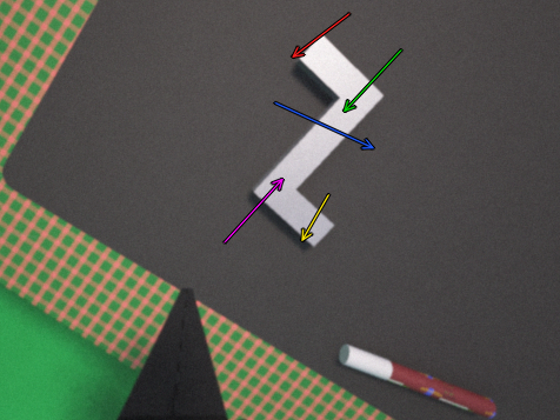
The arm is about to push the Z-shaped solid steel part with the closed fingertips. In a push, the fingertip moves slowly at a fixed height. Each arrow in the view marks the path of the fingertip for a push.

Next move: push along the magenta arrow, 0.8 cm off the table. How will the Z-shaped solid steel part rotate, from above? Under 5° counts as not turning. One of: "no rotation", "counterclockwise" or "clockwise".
no rotation
